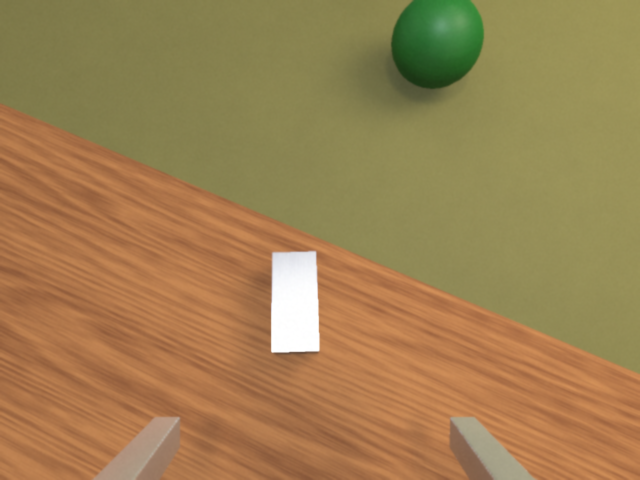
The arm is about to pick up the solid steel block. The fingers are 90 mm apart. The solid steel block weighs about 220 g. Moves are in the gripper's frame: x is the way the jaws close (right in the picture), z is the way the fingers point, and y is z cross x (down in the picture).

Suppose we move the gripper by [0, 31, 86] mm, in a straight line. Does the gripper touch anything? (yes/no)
yes

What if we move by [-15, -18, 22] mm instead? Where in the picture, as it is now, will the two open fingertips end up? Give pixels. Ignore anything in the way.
[158, 359] and [392, 360]

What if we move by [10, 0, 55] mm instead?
[240, 376] and [434, 376]

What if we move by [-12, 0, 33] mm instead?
[175, 393] and [393, 394]

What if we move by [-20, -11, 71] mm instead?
[185, 342] and [364, 342]

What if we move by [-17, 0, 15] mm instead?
[147, 413] and [392, 413]
